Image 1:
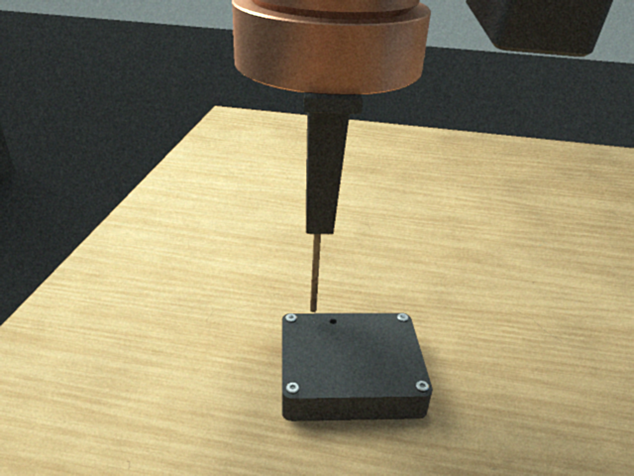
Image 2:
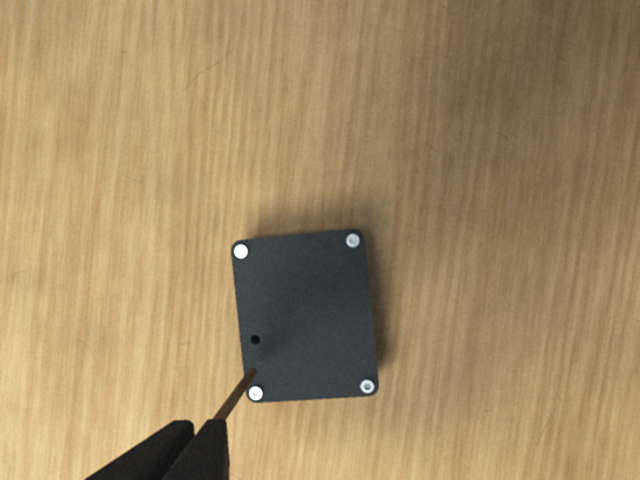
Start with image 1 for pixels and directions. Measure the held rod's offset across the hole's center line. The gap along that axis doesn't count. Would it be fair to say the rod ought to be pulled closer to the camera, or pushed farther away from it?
pushed

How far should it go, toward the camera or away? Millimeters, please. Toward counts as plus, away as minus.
-1.2 mm

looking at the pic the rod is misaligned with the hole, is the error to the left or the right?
to the left

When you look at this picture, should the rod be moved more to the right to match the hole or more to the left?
right
